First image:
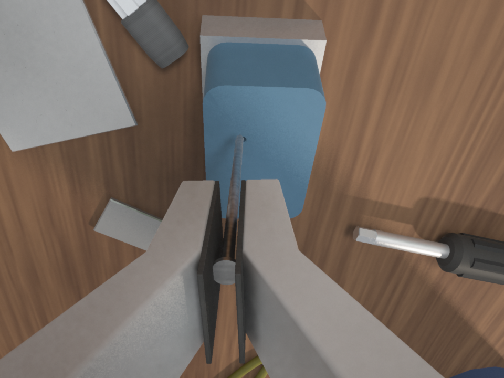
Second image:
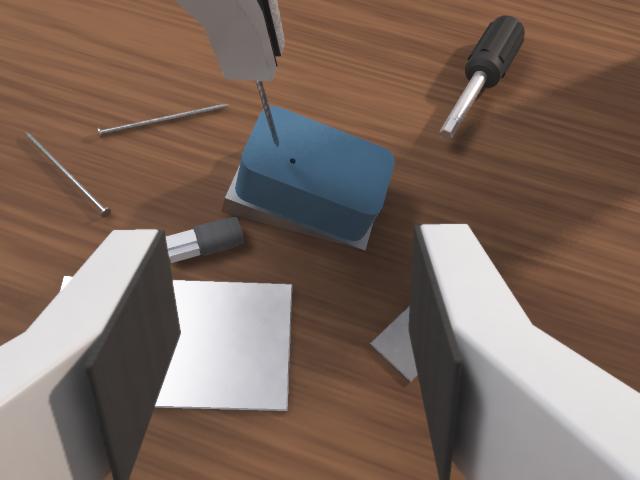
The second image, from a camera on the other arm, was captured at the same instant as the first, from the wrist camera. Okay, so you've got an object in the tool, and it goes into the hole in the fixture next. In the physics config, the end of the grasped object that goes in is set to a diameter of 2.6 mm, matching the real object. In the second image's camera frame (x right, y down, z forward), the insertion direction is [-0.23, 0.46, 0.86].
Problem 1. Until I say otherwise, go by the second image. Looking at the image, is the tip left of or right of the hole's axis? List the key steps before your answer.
Tip at (278, 147), hole at (293, 160)
Gap along the axis ≈ 7.1 mm
Pushed straight in, it lands at (275, 155)
Its miss has a component of 18.4 px left
Scale that way ≈ 2.09 px/mm
Offset = 18.4 / 2.09 = 8.8 mm
=> Left
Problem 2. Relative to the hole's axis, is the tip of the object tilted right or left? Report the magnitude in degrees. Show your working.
Tip at (278, 147)
30 mm back along its center line: (264, 101)
If it were straight, that would be at (290, 105)
The difference has a component of 25.3 px left
At about 2.36 px/mm, that's 25.3 / 2.36 = 10.7 mm
Its back end leans asin(10.7 / 30) = 21° that way, so its tip points right
=> Right, 21°
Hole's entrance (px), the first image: (242, 140)
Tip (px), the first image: (240, 134)
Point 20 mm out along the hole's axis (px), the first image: (242, 179)
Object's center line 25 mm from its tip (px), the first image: (237, 164)
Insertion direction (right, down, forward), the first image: [-0.02, -0.75, 0.66]
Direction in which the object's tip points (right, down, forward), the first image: [0.01, -0.46, 0.89]
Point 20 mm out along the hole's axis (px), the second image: (301, 135)
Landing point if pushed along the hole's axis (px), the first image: (240, 121)
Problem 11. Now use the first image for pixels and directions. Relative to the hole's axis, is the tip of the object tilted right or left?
Right
